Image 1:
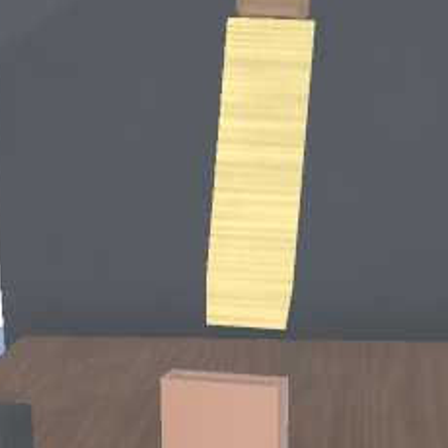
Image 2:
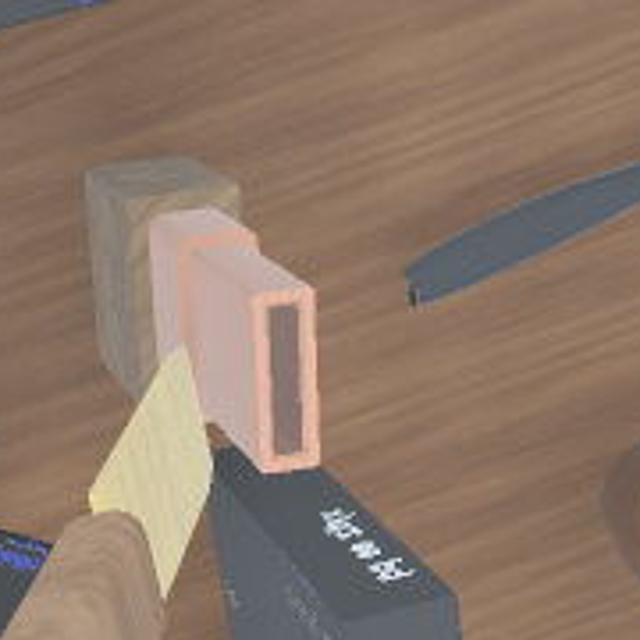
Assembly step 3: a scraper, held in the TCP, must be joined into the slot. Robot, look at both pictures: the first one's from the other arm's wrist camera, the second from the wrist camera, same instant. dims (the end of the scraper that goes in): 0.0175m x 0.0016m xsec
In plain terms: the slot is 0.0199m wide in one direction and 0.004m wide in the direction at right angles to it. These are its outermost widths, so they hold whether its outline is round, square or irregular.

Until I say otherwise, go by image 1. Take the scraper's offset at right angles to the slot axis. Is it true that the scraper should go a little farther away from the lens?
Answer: No
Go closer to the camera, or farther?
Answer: Closer.
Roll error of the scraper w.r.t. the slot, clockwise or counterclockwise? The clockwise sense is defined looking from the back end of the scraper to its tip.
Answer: Counterclockwise
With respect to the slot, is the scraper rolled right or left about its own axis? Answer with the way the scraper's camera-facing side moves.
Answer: Right
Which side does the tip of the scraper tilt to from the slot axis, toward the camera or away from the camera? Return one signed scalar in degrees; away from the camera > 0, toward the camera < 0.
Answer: -19
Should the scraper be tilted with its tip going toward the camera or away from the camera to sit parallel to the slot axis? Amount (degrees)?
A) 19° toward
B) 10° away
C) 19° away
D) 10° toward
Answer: C
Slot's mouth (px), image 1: (224, 378)
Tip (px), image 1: (245, 326)
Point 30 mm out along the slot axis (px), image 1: (223, 219)
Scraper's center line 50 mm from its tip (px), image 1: (266, 77)
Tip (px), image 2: (196, 406)
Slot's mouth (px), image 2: (287, 382)
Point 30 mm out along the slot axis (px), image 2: (351, 437)
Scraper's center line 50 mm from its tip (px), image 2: (134, 536)
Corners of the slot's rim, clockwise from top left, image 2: (269, 308), (298, 304), (304, 453), (275, 457)
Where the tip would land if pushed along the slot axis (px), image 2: (184, 394)
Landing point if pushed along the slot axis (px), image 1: (245, 362)
